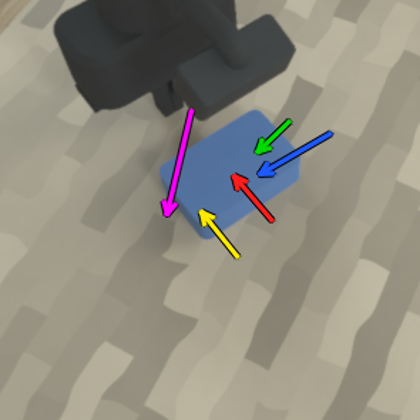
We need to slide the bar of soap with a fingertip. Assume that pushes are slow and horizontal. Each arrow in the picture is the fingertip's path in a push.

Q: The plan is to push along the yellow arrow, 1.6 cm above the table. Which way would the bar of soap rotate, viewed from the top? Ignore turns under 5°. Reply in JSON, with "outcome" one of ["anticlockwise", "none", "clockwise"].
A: {"outcome": "clockwise"}
